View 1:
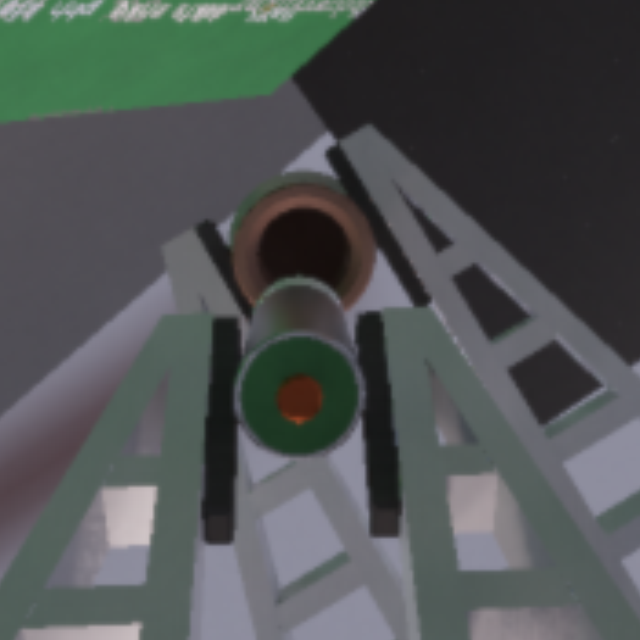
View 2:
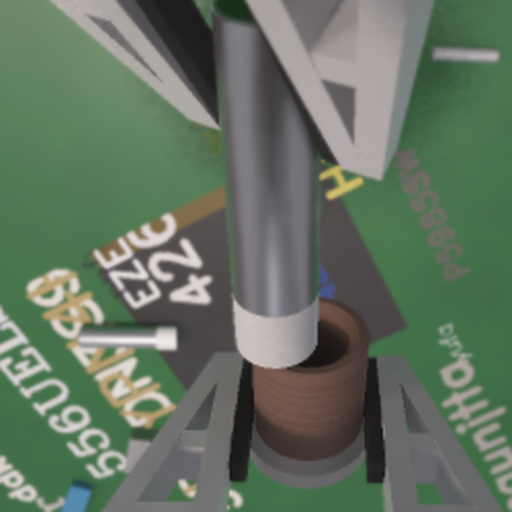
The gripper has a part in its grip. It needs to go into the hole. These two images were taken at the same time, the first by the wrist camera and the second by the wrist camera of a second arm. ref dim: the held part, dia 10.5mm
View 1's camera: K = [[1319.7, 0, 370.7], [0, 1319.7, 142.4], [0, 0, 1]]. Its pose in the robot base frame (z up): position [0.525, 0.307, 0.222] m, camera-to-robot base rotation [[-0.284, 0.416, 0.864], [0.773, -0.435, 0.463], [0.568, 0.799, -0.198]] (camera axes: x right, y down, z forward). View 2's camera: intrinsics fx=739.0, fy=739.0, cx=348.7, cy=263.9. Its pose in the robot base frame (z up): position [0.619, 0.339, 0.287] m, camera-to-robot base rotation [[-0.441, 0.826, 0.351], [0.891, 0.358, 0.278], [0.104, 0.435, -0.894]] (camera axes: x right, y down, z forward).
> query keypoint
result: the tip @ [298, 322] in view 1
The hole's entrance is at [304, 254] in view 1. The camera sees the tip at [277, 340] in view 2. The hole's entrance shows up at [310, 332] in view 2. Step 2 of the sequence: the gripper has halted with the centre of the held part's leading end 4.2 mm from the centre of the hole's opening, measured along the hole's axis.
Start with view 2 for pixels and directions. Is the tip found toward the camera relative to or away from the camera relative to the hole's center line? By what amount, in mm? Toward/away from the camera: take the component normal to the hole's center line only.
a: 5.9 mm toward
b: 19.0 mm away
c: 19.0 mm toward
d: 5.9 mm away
a
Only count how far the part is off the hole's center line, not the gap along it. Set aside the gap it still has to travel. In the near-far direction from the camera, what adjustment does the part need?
Move it farther from the camera.
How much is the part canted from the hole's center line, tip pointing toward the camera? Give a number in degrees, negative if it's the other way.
-1
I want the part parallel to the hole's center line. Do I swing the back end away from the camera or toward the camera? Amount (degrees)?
1° away
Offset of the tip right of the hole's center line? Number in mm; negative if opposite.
-4.5
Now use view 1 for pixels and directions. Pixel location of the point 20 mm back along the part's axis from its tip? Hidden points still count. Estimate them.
[298, 350]
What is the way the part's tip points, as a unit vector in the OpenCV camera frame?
[-0.06, 0.00, 1.00]
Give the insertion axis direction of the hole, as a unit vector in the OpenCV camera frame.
[-0.06, 0.02, 1.00]
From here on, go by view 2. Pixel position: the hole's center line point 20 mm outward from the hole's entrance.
[314, 214]
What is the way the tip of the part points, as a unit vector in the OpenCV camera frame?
[-0.04, 0.78, 0.63]
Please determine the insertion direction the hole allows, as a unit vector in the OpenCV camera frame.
[-0.05, 0.79, 0.61]
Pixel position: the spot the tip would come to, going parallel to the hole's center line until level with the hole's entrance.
[277, 363]
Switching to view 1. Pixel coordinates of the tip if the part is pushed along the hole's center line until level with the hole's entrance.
[298, 318]
